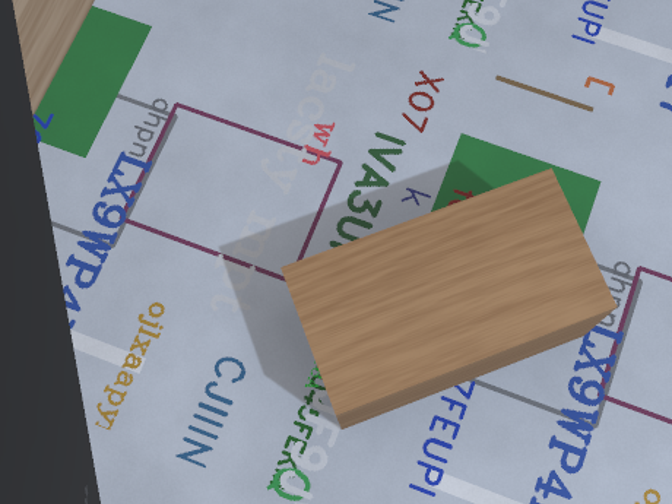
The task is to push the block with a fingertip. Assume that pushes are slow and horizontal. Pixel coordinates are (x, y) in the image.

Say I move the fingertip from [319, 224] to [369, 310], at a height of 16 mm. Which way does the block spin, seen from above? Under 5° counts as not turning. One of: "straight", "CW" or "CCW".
CCW
